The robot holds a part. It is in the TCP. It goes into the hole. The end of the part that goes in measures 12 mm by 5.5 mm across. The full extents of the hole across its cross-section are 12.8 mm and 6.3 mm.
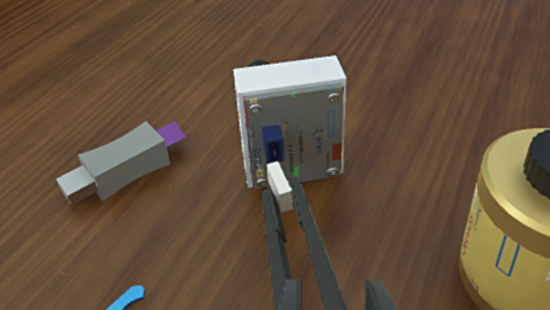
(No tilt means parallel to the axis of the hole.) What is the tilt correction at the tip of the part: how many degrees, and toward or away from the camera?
3.6° away from the camera
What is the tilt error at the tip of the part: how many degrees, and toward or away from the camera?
3.6° toward the camera
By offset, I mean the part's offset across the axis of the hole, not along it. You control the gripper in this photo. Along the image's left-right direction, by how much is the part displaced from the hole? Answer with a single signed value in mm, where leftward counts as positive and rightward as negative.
+3 mm
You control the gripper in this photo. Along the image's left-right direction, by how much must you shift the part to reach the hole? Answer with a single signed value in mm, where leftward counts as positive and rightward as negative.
-3 mm
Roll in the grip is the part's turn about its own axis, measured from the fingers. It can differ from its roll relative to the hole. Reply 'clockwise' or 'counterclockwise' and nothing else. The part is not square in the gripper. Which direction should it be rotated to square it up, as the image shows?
counterclockwise
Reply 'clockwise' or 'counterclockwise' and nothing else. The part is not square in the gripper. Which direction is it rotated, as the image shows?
clockwise
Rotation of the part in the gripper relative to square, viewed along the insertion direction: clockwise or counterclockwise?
Clockwise
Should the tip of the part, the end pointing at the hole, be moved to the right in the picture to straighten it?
Yes
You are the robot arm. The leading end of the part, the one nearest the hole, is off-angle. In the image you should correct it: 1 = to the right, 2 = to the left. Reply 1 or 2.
1
